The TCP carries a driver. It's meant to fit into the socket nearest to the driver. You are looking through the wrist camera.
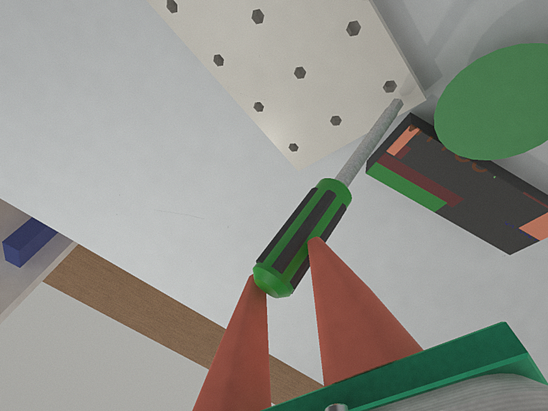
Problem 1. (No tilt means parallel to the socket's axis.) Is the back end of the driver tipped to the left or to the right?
left
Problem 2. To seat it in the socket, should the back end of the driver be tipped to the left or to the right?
right
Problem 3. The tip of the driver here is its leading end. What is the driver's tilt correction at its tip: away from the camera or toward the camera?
The tip needs 4° away from the camera.
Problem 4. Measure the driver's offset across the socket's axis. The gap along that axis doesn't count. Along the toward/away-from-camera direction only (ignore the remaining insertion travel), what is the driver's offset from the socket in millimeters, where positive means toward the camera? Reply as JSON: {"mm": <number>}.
{"mm": -8}
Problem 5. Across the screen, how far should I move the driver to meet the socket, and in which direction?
4 mm to the left
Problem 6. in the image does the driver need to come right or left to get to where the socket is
left
